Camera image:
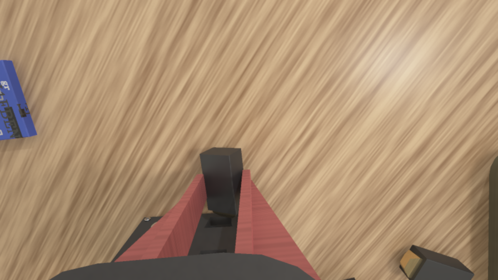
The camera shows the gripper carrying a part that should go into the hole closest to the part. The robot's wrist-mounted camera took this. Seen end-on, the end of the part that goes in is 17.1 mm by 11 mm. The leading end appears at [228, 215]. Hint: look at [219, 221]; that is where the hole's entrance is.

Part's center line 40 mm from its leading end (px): [221, 157]
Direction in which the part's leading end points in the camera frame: [0.10, 0.97, 0.23]
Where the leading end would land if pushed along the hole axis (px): [229, 221]
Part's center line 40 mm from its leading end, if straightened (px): [223, 157]

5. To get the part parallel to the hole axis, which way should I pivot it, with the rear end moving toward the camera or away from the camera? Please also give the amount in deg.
Toward, 1 degree

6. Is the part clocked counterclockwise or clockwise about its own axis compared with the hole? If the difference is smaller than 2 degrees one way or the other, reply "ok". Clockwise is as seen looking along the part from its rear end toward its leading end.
Clockwise

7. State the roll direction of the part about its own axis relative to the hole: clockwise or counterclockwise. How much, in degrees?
Clockwise, 26 degrees

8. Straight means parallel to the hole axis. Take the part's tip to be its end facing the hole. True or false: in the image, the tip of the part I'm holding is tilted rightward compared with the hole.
True

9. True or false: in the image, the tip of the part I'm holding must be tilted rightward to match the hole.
False
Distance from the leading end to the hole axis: 7 mm
